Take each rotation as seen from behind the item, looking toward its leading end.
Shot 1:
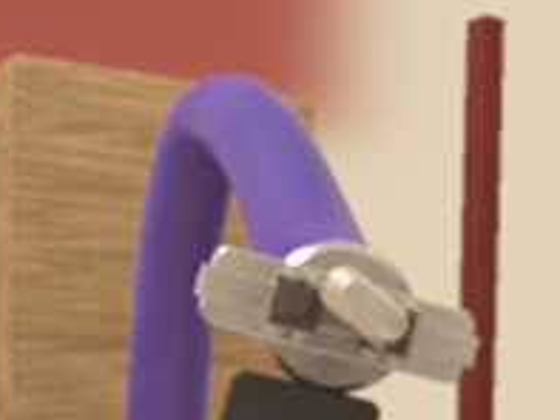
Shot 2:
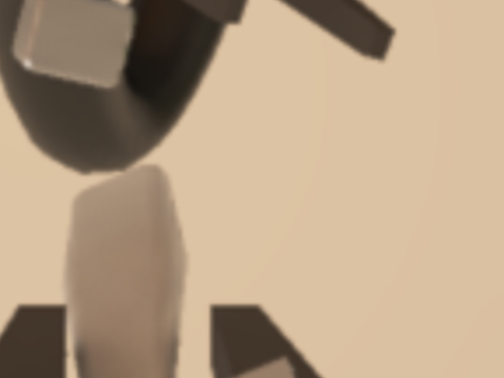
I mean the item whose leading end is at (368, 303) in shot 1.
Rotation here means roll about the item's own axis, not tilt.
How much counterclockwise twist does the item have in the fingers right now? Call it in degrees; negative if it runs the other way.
24.1

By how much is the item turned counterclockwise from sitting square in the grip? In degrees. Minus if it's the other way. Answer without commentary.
24.1
